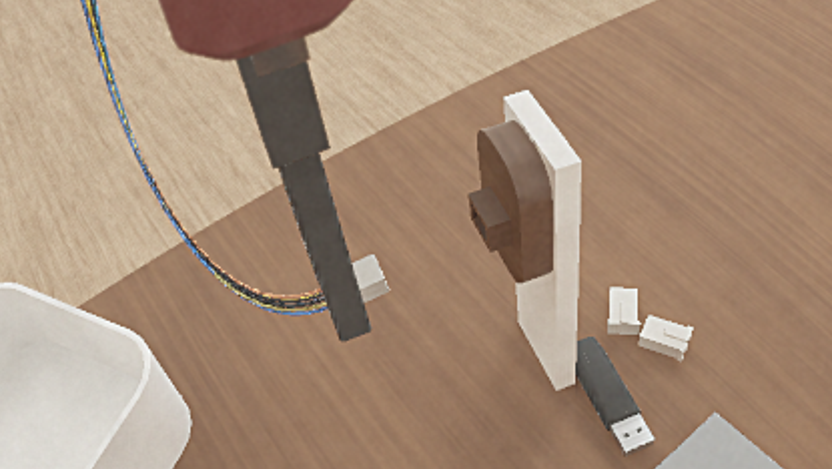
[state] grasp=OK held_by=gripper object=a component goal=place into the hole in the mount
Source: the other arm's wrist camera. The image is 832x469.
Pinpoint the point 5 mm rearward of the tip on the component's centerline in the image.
(366, 279)

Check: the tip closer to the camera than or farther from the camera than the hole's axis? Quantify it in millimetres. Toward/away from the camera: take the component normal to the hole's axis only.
Can't tell exactly from this view: somewhere between 5.0 mm closer and 8.0 mm farther. I'd look again from closer, or from another side.

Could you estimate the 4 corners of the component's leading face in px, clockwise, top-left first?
(373, 253), (379, 266), (390, 291), (384, 278)

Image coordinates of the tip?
(381, 272)

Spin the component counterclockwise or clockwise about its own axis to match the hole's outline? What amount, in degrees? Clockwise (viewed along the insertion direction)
0.0°

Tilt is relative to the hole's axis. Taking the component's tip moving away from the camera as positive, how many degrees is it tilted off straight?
-5.2°

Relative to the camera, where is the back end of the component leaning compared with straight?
Away from the camera

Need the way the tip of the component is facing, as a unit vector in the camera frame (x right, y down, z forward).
[0.91, -0.42, 0.07]

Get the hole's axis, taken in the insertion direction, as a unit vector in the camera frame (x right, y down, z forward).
[0.92, -0.36, 0.18]

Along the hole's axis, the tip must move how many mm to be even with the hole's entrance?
32.4 mm

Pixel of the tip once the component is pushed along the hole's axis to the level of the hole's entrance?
(480, 236)
